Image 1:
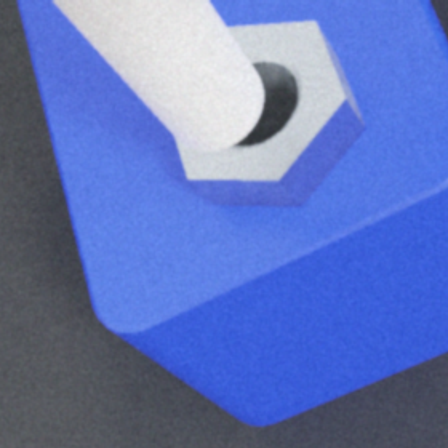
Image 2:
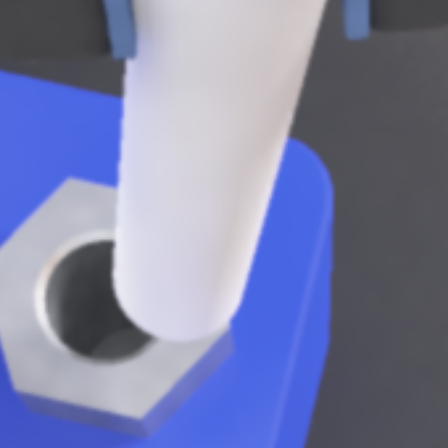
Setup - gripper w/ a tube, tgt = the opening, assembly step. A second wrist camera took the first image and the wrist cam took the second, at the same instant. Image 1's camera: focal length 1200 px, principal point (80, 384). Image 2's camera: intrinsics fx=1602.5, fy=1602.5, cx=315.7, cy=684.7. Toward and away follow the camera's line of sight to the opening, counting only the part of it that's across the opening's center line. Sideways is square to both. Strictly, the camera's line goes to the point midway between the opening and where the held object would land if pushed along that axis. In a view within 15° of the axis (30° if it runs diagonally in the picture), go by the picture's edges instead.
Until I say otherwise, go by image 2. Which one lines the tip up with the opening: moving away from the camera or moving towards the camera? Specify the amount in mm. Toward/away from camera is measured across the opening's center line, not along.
4.6 mm away
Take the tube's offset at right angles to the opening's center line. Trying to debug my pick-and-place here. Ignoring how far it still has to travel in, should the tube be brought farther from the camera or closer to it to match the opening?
Farther
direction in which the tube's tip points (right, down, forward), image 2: [-0.15, 0.11, 0.98]
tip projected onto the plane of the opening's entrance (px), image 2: (191, 329)
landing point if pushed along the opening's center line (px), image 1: (262, 160)
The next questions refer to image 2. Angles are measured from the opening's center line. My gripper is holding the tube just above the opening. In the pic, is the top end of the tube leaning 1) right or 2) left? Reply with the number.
1
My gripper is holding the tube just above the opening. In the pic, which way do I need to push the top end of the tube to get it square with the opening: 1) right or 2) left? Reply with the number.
2
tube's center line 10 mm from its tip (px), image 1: (178, 57)
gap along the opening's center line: 11.9 mm
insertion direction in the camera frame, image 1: [0.50, 0.30, 0.81]
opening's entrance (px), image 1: (251, 100)
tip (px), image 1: (214, 103)
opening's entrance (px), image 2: (104, 297)
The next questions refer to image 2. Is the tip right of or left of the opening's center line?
right
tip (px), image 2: (178, 278)
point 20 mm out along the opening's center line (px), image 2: (66, 200)
